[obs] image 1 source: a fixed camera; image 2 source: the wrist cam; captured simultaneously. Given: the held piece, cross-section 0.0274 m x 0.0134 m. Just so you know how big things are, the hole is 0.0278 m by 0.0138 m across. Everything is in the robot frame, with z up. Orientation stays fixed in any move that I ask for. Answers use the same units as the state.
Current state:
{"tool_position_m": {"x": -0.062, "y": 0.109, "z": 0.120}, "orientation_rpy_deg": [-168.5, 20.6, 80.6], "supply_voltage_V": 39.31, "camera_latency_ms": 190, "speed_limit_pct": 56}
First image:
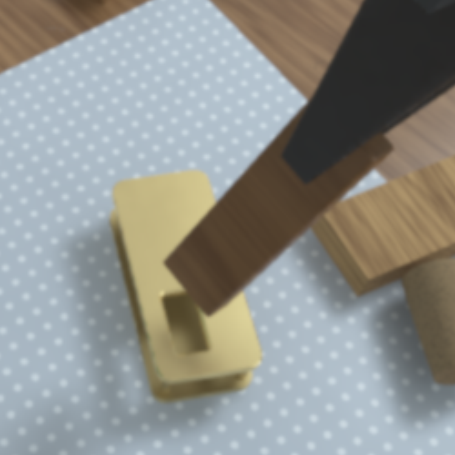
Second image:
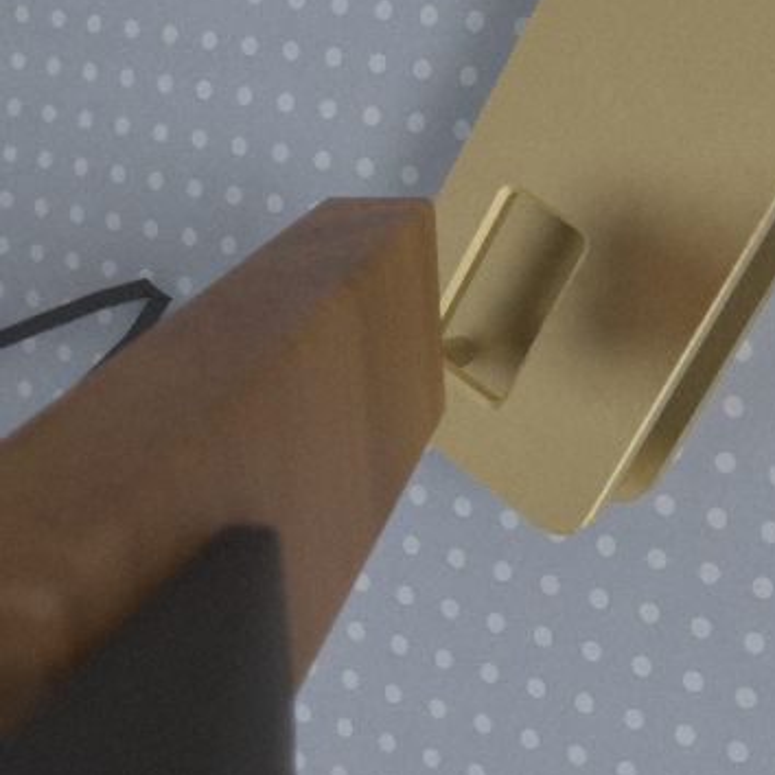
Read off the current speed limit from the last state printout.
56%
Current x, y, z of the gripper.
{"x": -0.062, "y": 0.109, "z": 0.120}
